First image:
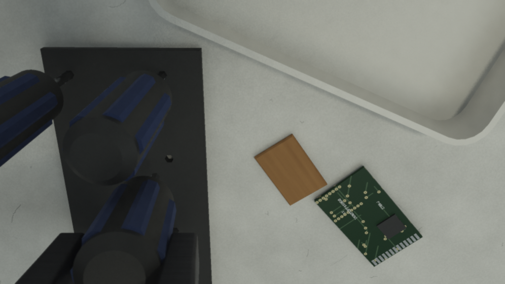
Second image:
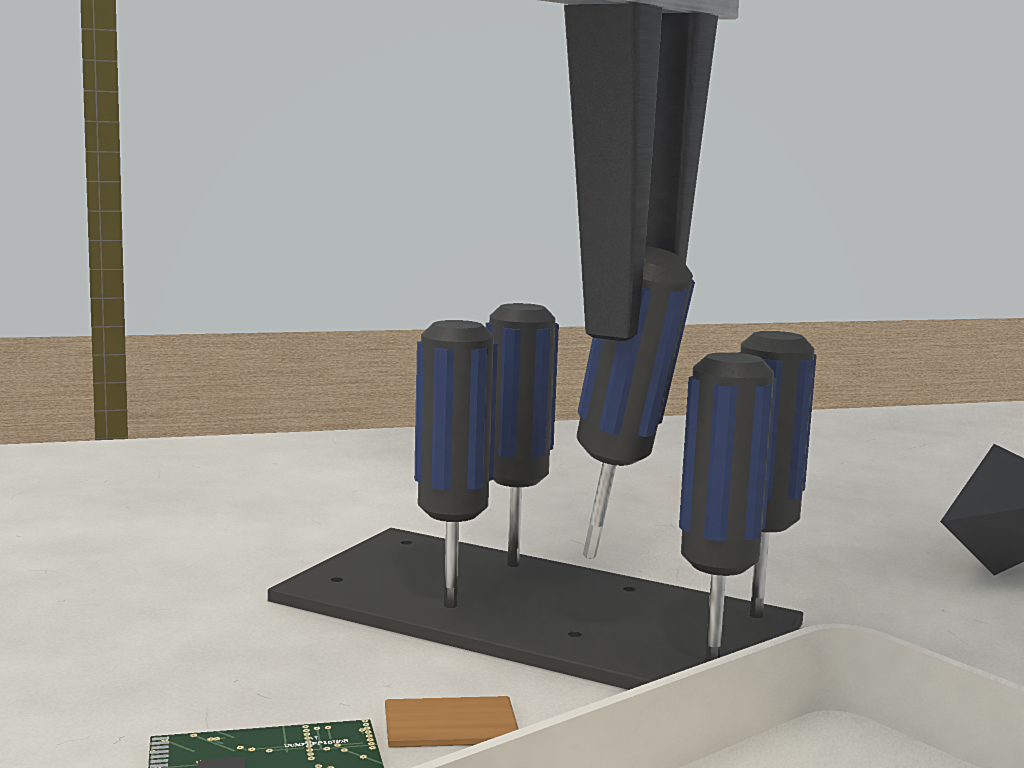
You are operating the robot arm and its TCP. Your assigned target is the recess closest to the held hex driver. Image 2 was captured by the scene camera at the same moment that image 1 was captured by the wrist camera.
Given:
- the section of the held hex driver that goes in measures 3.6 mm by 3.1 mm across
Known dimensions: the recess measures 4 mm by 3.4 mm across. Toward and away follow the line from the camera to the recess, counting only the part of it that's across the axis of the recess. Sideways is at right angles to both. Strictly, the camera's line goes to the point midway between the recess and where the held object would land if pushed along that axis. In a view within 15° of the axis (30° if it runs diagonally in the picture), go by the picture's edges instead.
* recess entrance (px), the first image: (169, 158)
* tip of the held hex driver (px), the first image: (155, 176)
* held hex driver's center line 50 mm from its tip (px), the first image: (136, 223)
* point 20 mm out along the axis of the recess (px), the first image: (159, 180)
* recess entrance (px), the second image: (574, 634)
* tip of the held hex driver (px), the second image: (589, 556)
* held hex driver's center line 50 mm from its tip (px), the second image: (627, 382)
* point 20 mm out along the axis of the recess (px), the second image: (578, 562)
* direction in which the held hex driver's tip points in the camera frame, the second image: [-0.16, 0.90, 0.41]
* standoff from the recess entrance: 22 mm
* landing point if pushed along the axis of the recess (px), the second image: (585, 635)
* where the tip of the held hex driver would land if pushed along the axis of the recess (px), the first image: (166, 153)

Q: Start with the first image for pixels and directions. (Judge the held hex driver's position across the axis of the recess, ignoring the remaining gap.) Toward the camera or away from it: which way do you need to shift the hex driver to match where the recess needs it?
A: Away

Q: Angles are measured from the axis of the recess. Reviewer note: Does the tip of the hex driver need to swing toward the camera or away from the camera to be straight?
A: The tip needs to swing 14° toward the camera.

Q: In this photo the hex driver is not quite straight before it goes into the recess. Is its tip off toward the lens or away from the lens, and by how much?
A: Away from the lens, 14°

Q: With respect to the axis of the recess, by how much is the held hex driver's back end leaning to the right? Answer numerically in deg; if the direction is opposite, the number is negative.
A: 1

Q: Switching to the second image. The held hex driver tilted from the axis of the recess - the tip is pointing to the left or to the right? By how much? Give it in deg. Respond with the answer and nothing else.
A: left, 8°

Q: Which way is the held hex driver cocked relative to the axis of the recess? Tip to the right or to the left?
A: left

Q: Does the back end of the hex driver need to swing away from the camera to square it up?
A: Yes

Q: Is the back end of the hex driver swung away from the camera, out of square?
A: No
